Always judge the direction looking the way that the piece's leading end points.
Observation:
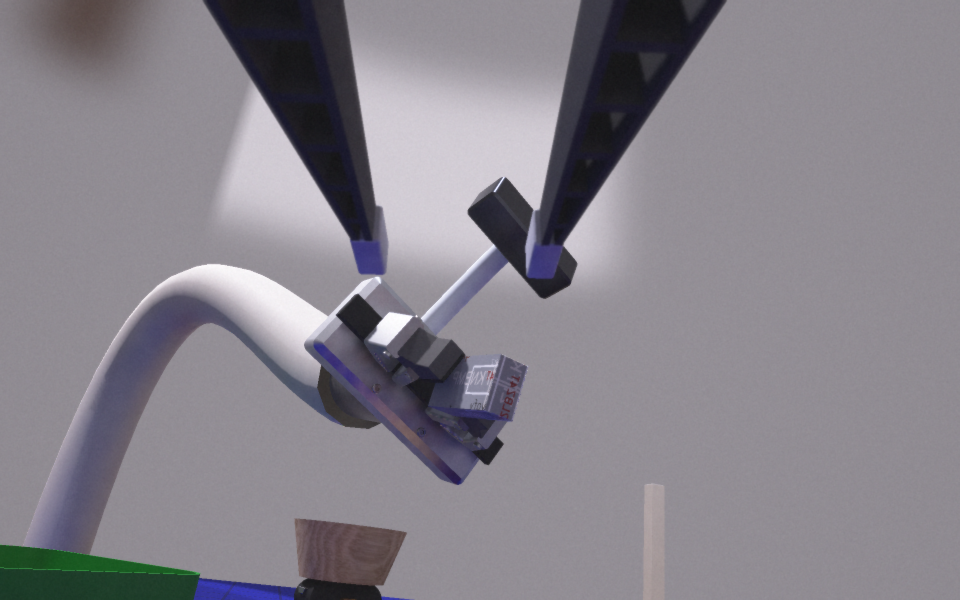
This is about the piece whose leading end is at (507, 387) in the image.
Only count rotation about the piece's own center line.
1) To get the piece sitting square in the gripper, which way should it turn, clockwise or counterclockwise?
counterclockwise
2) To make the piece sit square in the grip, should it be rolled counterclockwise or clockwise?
counterclockwise
